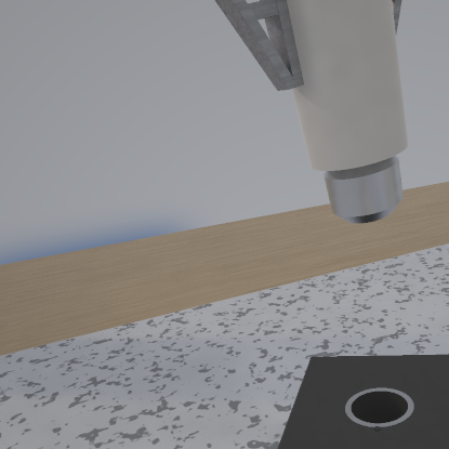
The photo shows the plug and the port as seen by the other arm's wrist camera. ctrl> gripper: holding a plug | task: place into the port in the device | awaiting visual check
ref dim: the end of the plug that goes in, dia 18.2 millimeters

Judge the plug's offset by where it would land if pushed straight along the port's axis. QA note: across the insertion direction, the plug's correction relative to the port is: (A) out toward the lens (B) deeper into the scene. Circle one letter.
B

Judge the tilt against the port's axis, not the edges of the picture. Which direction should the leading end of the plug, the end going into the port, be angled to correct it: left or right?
left

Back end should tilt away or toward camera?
away

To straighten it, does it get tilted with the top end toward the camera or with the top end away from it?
Top away
